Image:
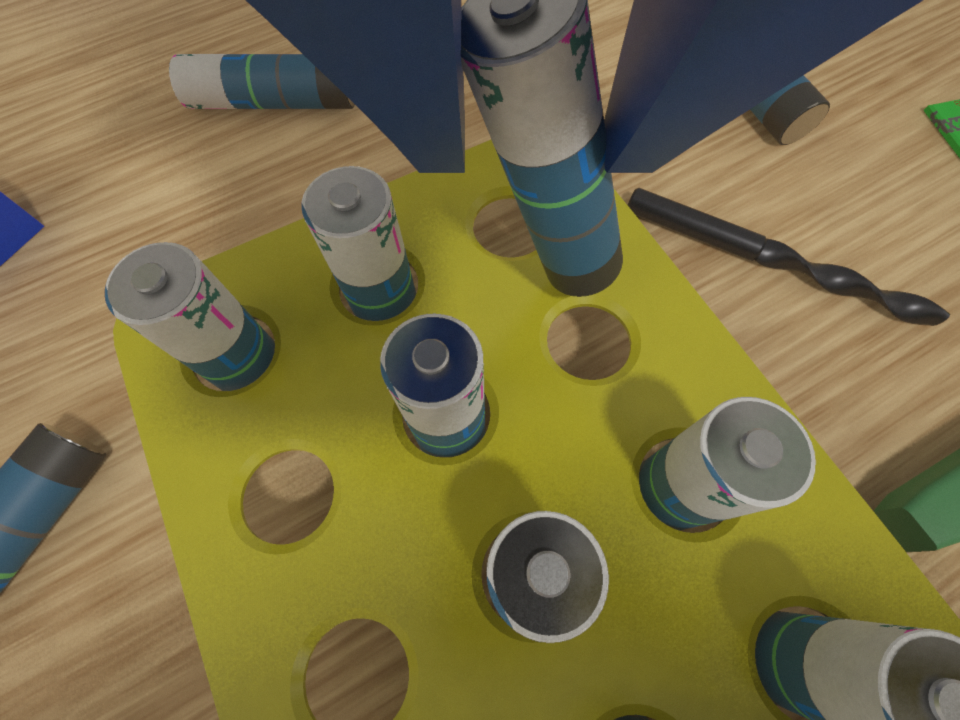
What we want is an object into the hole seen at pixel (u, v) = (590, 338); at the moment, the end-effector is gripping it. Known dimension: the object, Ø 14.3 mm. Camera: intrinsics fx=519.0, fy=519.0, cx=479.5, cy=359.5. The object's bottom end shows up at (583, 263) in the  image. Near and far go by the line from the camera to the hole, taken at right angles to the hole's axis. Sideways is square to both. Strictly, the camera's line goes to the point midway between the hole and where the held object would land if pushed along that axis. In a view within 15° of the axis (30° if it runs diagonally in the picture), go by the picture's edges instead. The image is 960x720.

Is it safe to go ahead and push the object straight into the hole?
Not yet. Tilt the object's top 16 degrees to the right and 7 degrees further from the camera, pivoting on its bottom. Shift the object 5.8 mm to the right and 10.1 mm nearer to the camera. Then push it straight in.
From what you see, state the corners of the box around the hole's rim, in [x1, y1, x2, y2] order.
[547, 301, 632, 377]
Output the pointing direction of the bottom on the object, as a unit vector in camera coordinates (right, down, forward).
[0.32, 0.35, 0.88]
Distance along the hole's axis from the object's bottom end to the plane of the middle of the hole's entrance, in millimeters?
8.3 mm
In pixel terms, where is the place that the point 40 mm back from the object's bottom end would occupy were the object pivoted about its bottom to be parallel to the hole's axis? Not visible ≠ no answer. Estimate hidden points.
(641, 71)
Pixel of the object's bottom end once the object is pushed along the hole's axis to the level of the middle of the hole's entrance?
(576, 286)
